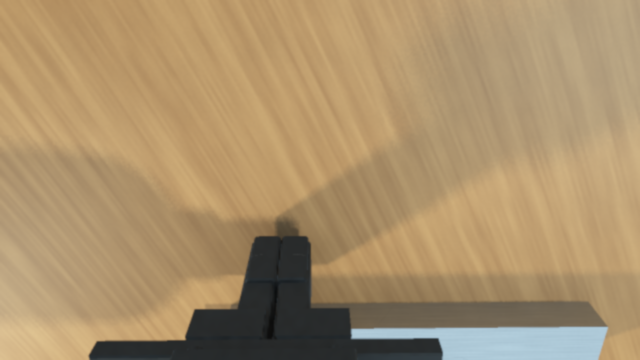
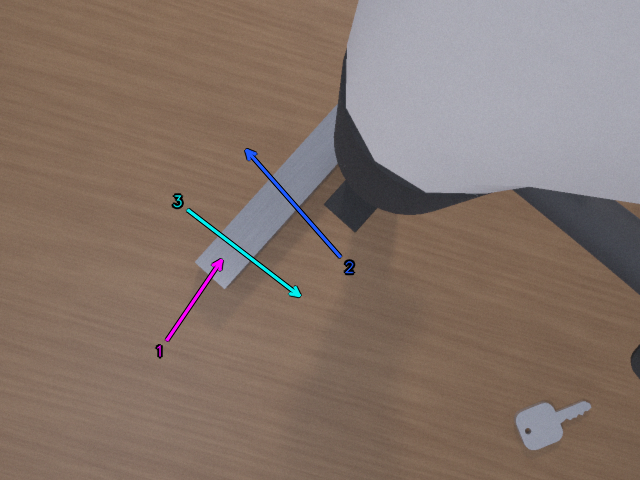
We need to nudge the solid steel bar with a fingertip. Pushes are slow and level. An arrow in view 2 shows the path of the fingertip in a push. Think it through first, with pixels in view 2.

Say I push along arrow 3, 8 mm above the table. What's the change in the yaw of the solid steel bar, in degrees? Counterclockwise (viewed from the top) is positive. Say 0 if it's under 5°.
Center of mass: (287, 191)
Path: (188, 210) to (299, 295)
Looking along the push, its line passes 46 mm right of the center of mass.
Pushing on the right turns it counterclockwise.
Answer: 46
